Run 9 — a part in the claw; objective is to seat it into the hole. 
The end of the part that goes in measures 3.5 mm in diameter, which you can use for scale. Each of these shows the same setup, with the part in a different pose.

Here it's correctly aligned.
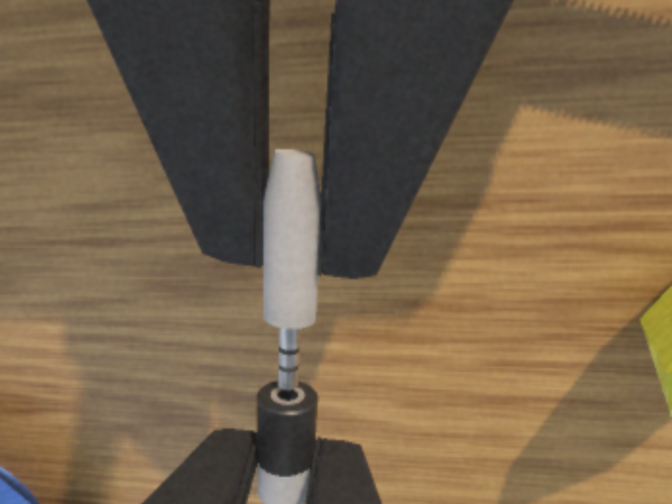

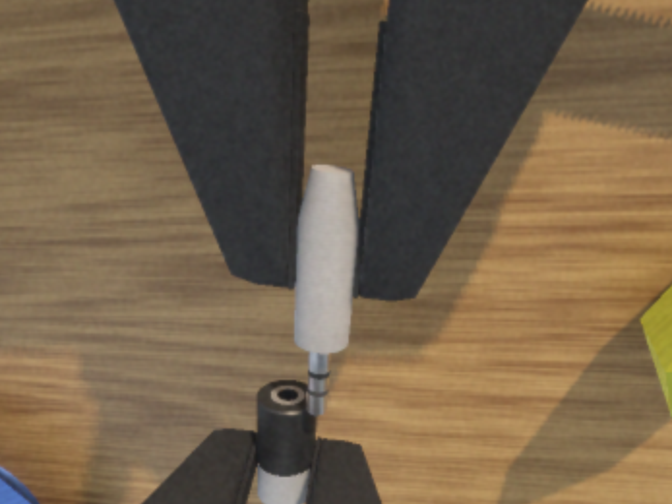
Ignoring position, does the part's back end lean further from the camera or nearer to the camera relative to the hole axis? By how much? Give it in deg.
0.0 degrees
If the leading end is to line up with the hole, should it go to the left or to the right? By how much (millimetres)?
Left, 5.2 mm
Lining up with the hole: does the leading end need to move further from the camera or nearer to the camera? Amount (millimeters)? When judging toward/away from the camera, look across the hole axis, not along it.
Further, 6.4 mm
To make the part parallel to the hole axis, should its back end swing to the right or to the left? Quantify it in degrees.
0.0 degrees
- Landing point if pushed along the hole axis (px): [316, 416]
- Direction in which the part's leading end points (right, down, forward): [-0.12, 0.84, 0.52]

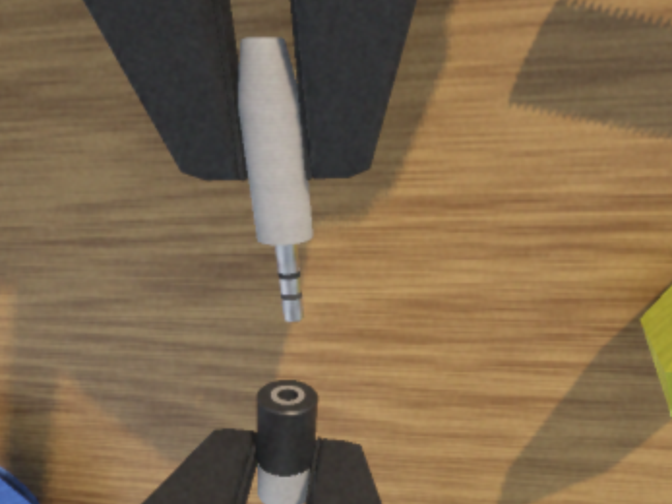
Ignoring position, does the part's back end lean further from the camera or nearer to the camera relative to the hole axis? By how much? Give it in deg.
Further, 1.8 degrees
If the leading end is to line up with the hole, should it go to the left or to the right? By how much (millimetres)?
Left, 0.8 mm
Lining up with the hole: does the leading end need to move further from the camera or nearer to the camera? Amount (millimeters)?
Nearer, 0.9 mm
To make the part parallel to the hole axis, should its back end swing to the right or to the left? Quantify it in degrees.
Right, 7.6 degrees
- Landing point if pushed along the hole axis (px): [292, 392]
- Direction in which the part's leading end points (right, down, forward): [0.02, 0.86, 0.51]

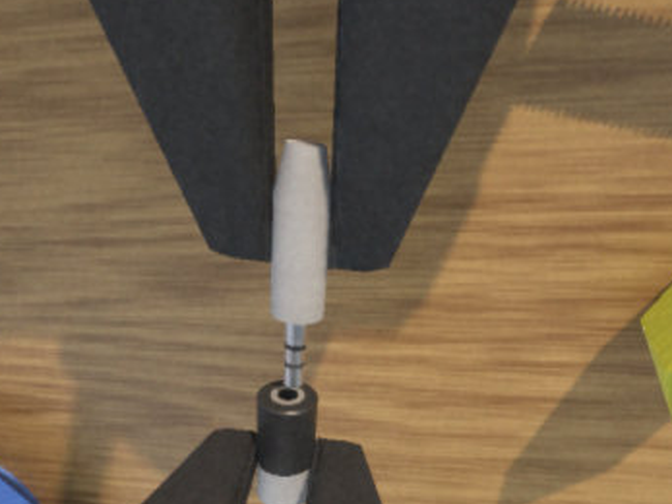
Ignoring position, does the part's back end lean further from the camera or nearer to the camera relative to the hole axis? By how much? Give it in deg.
Further, 0.3 degrees
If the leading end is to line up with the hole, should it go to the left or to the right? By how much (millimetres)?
Left, 1.0 mm
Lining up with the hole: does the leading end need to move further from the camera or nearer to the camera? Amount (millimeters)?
Further, 1.4 mm
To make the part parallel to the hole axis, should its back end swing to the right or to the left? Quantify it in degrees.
Left, 0.8 degrees
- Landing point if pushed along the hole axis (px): [292, 399]
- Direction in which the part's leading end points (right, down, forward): [-0.13, 0.85, 0.52]

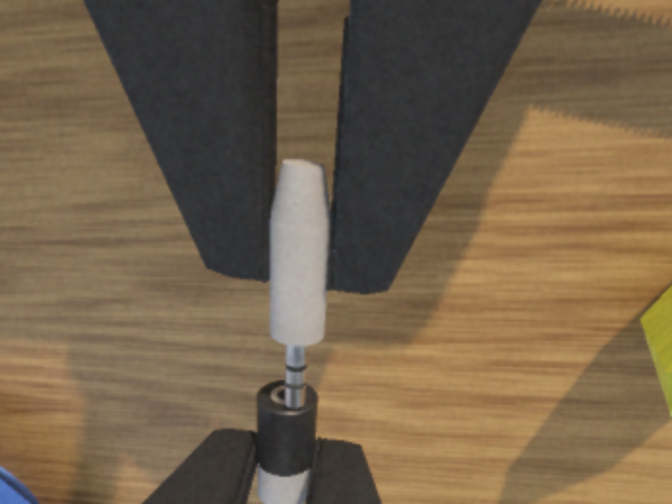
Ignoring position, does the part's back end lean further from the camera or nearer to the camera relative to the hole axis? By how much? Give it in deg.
0.0 degrees
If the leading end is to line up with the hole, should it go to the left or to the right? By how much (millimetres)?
Left, 1.3 mm
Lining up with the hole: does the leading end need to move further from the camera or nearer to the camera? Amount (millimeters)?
Further, 4.5 mm
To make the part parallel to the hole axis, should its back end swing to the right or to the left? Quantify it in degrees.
0.0 degrees
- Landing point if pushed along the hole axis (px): [294, 409]
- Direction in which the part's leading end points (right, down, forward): [-0.12, 0.84, 0.52]

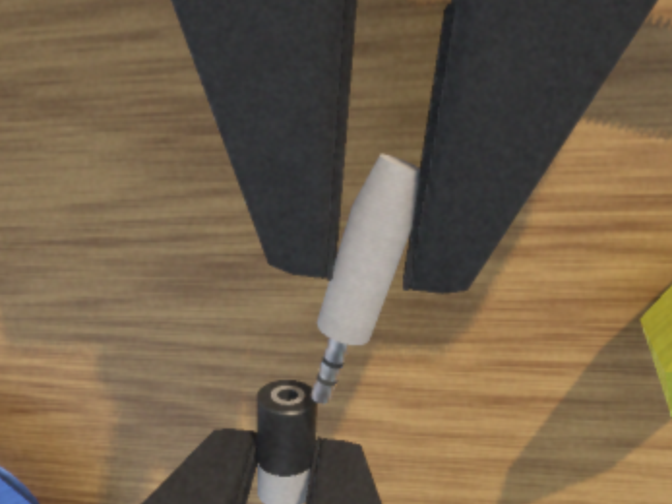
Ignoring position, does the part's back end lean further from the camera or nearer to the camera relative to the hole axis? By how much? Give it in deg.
Nearer, 2.3 degrees
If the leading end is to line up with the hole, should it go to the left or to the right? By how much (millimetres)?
Left, 5.7 mm
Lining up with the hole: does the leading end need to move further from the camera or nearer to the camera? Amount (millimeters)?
Further, 6.7 mm
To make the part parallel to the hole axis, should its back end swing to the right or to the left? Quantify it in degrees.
Left, 11.8 degrees
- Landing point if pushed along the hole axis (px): [318, 418]
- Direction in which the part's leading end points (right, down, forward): [-0.32, 0.80, 0.52]

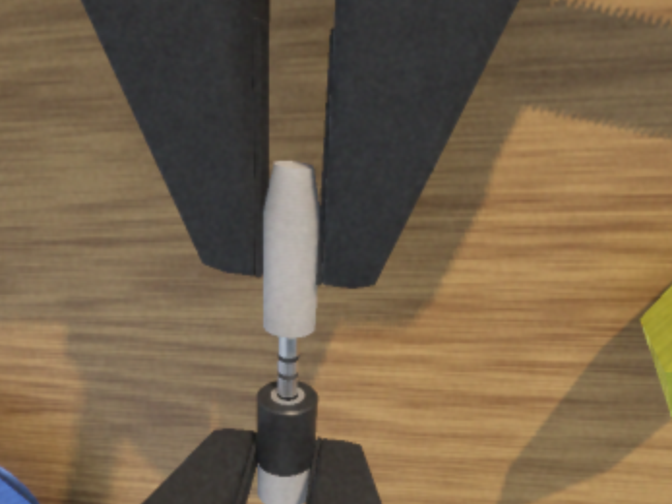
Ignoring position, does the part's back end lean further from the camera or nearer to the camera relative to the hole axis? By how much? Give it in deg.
0.0 degrees
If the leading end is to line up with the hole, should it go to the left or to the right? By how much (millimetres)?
0.0 mm
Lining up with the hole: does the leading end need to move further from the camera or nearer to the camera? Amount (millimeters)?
Further, 0.1 mm
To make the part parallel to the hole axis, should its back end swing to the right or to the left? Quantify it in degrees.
0.0 degrees
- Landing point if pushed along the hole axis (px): [287, 395]
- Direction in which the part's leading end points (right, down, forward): [-0.12, 0.84, 0.52]

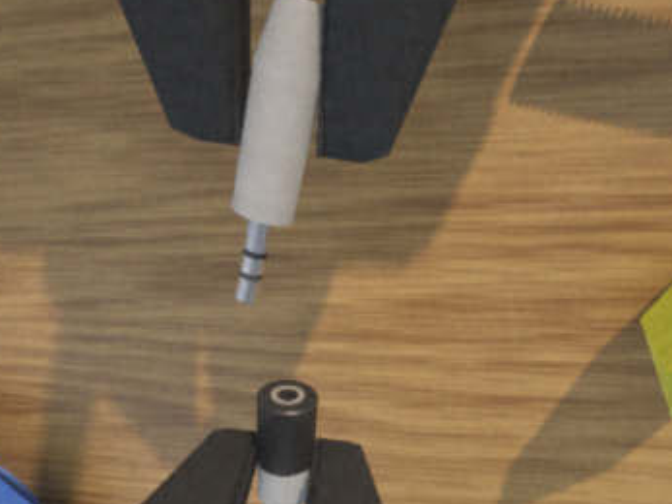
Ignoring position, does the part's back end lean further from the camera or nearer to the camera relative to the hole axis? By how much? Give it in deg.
Nearer, 2.9 degrees
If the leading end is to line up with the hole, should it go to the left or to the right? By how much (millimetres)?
Right, 6.9 mm
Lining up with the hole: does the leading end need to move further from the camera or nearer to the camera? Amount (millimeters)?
Further, 2.2 mm
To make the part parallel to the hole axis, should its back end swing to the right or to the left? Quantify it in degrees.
Left, 10.4 degrees
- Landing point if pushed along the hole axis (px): [248, 402]
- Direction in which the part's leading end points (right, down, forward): [-0.30, 0.80, 0.52]
